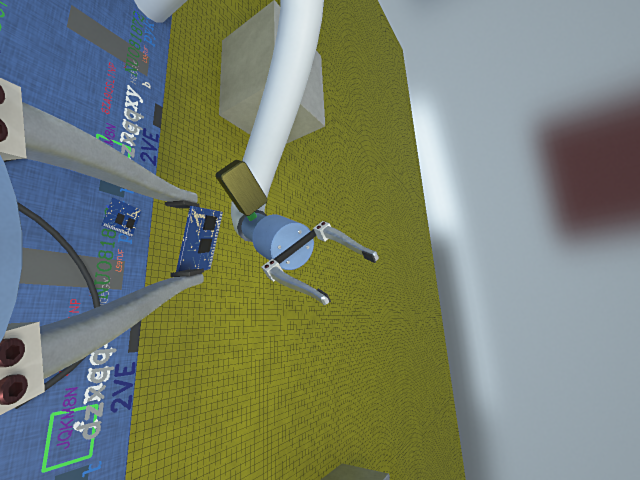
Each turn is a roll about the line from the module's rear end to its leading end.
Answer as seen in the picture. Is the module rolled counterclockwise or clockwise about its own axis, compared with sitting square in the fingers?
Clockwise

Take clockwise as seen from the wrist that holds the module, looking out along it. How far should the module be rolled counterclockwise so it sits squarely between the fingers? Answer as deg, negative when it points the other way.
17
